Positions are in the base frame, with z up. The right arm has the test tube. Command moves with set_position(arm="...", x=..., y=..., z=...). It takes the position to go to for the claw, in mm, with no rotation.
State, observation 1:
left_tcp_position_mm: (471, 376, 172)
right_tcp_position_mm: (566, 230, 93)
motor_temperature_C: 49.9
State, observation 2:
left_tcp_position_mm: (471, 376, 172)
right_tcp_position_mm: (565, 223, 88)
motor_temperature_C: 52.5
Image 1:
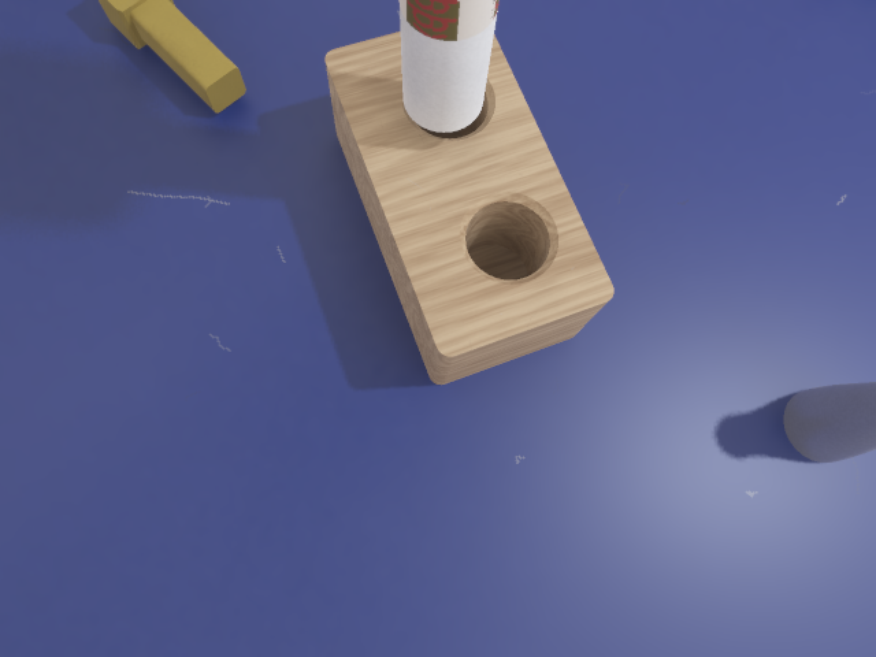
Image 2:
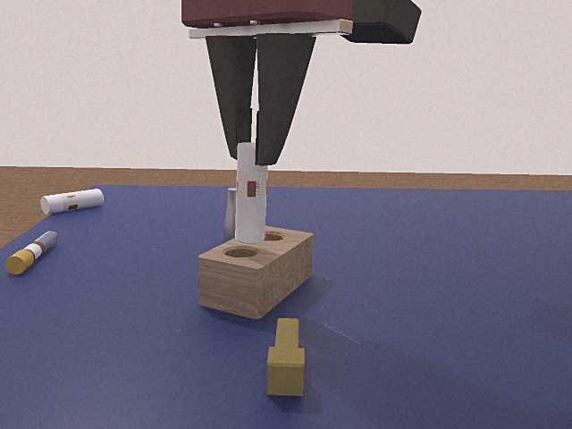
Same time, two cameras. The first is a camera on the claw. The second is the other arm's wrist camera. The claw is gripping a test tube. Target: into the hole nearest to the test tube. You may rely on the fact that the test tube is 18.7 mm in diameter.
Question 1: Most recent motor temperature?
52.5 C
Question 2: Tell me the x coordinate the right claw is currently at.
565
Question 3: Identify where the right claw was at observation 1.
(566, 230, 93)
